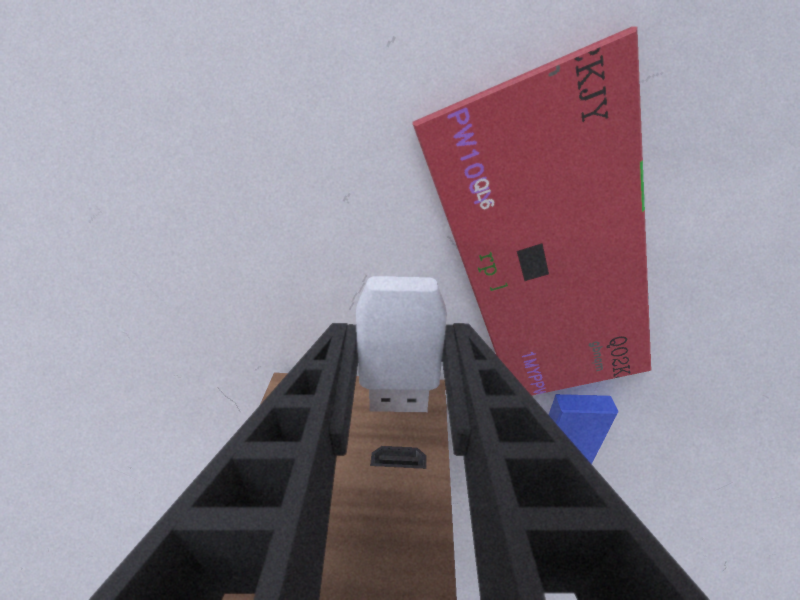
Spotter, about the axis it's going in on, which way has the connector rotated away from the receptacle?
Counterclockwise
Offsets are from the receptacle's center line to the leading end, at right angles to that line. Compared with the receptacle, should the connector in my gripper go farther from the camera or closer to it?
It should go farther from the camera.
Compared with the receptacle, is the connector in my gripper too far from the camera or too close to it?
It's too close to the camera.
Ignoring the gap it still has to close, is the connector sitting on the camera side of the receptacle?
Yes
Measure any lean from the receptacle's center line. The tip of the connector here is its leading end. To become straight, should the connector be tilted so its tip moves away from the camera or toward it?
It should be tilted so its tip moves away from the camera.
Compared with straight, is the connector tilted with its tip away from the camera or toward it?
It's tilted with its tip toward the camera.
